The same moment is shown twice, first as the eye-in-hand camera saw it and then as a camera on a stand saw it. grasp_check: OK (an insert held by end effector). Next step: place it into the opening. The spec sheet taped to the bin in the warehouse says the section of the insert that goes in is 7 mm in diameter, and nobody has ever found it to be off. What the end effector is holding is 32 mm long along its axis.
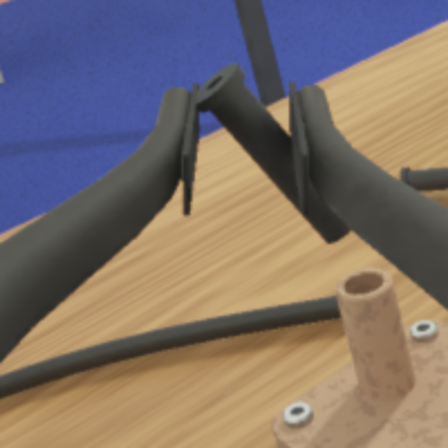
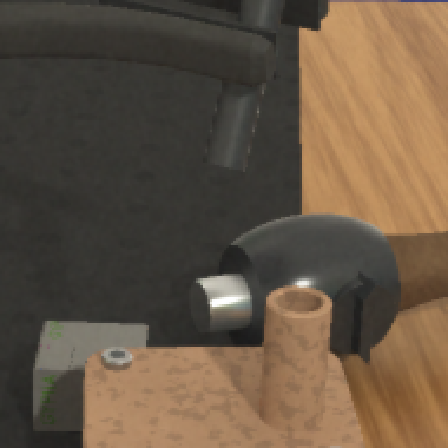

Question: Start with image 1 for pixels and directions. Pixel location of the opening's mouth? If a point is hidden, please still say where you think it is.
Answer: (363, 282)

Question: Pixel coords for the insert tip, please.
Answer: (341, 227)

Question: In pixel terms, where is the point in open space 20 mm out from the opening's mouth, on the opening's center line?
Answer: (338, 183)

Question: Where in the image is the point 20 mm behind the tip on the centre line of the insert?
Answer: (263, 139)

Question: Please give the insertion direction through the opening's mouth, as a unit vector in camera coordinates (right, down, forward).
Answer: [0.24, 0.95, 0.22]

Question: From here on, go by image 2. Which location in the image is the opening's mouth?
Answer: (299, 300)

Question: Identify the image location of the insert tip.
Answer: (223, 166)

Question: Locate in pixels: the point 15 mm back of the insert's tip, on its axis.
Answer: (245, 76)

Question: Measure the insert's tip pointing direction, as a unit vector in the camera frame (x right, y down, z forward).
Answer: [-0.23, 0.97, -0.08]

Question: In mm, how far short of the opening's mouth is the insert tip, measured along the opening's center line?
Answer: 19 mm

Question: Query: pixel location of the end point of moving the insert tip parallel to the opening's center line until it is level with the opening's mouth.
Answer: (218, 273)

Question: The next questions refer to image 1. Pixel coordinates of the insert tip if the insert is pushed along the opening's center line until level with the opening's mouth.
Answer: (367, 331)

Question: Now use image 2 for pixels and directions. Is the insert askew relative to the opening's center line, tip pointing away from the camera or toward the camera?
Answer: Toward

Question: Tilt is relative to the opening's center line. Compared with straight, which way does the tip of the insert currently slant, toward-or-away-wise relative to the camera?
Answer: Toward the camera

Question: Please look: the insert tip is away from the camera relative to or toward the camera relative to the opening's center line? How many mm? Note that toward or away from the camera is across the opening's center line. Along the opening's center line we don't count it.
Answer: 8 mm away

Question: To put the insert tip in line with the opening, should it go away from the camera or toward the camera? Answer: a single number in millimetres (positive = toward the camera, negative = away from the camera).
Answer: 8

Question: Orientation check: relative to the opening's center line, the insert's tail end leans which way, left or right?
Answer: Right

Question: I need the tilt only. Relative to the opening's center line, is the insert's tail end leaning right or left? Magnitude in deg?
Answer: 9.8° right

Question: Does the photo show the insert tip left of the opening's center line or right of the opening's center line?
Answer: Left
